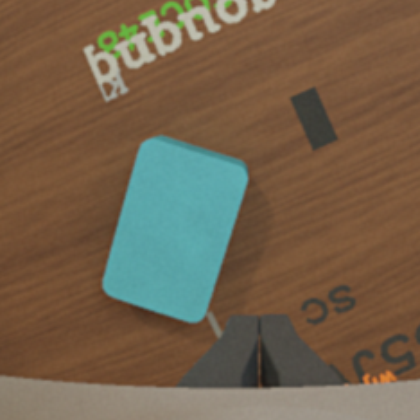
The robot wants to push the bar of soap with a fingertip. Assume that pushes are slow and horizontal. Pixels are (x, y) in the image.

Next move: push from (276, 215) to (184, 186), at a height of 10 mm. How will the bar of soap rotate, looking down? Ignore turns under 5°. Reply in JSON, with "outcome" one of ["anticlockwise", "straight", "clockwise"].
{"outcome": "anticlockwise"}

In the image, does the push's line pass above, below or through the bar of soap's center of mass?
Above it

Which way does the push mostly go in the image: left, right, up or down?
left
